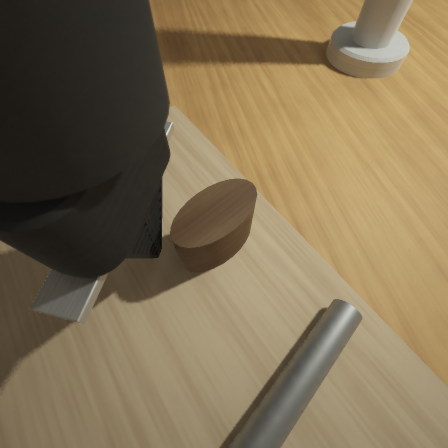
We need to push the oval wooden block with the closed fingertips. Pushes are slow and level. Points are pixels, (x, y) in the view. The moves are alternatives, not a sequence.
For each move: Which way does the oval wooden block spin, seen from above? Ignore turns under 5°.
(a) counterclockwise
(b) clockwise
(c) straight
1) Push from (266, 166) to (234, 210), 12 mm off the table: c
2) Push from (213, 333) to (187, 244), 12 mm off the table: b
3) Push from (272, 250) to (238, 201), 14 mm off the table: a
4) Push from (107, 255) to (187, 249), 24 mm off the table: a
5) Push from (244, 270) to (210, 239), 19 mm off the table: b
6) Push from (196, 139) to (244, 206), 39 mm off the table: b
